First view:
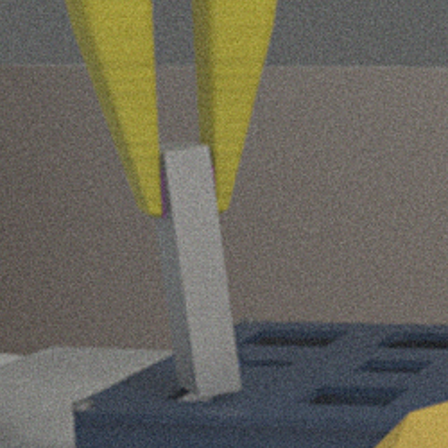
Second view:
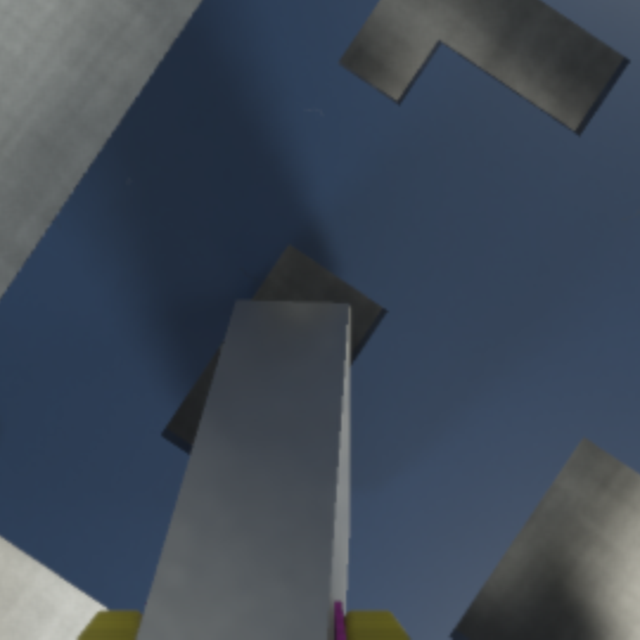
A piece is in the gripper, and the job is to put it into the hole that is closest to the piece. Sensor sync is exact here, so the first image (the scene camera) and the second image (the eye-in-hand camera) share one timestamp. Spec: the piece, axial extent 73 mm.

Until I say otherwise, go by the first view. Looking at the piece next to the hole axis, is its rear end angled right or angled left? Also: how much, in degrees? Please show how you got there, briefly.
Tip at (209, 387)
50 mm back along its center line: (186, 225)
If it were straight, that would be at (200, 224)
The difference has a component of 14.2 px left
At about 3.34 px/mm, that's 14.2 / 3.34 = 4.3 mm
Its rear end leans asin(4.3 / 50) = 5° that way, so its tip points right
Answer: Left, 5°

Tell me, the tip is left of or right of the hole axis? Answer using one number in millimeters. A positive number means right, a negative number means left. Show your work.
Tip at (209, 387), hole at (199, 391)
Gap along the axis ≈ 1.8 mm
Pushed straight in, it lands at (209, 393)
Its miss has a component of 10.0 px right
Scale that way ≈ 3.25 px/mm
Offset = 10.0 / 3.25 = 3.1 mm
Answer: 3.1

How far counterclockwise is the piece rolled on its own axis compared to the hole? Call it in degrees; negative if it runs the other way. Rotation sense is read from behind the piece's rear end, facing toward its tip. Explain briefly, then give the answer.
Across its tip, its midline runs from (188, 391) to (230, 383)
Matched to the hole, that would run from (189, 388) to (229, 386)
So it's rolled about 34° counterclockwise
Answer: 34

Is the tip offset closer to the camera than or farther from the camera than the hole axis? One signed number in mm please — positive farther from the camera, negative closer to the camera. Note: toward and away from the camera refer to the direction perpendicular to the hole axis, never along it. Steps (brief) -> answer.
The first view: tip at (209, 387), hole at (199, 391)
The second view: tip at (292, 413), hole at (274, 373)
Let g be the gap along the axis, d the offset away from the first view's camera, and s the offset to the right in the first view
s ≈ 3.1 mm
In the first view it looks 1.1 mm out along the axis: 0.98 g + 0.19 d = 1.1
In the second view it looks 4.5 mm out along the axis: 0.38 g - 0.89 d + 0.24 s = 4.5
Solving: g = 1.8 mm, d = -3.5 mm
Answer: -3.5

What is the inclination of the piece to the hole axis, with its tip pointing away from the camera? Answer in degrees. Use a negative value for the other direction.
0
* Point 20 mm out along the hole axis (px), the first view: (196, 327)
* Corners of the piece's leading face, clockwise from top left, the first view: (178, 384), (219, 377), (241, 390), (199, 398)
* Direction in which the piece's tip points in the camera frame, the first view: [0.10, 0.95, 0.30]
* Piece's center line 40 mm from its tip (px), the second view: (265, 600)
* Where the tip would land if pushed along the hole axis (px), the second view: (292, 407)

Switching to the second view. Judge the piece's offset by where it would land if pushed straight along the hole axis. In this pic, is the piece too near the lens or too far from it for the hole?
Too far
